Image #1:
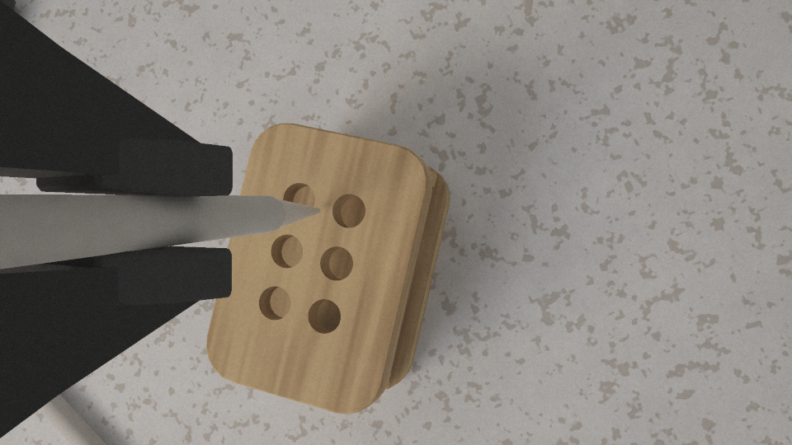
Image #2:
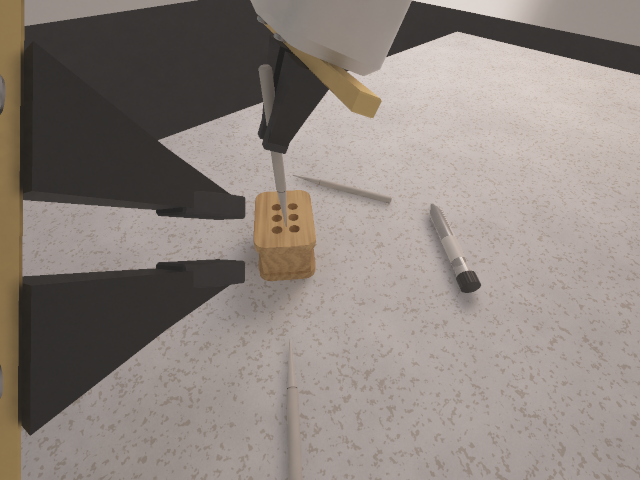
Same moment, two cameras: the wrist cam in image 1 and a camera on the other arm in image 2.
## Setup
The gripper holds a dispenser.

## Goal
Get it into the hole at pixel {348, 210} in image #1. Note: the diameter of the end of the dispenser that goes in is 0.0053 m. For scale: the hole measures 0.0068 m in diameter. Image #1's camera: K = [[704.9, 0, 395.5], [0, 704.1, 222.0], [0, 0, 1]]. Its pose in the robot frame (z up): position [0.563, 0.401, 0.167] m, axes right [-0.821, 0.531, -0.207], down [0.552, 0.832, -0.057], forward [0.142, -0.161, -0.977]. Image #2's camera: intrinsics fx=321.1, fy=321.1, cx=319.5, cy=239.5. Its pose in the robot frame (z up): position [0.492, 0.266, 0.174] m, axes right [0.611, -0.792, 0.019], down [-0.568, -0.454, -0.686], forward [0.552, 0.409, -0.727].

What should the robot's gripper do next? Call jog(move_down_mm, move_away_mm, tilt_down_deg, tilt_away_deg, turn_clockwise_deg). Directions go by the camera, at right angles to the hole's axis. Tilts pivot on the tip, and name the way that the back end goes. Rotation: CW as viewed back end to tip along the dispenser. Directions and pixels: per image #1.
jog(-1.4, -5.8, -5, 3, 0)
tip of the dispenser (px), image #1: (318, 210)
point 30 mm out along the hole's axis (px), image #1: (296, 196)
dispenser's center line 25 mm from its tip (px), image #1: (273, 213)
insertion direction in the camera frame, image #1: [0.21, 0.06, 0.98]
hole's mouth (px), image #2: (277, 229)
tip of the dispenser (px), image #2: (286, 226)
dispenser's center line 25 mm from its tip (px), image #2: (281, 192)
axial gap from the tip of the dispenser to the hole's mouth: 1 mm
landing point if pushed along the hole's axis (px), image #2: (286, 227)
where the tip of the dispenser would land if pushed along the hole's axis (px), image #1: (319, 211)

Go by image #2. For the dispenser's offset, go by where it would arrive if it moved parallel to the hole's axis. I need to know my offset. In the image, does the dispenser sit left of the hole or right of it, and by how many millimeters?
Right of it, 6 mm

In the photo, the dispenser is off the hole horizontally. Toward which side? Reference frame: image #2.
The right side
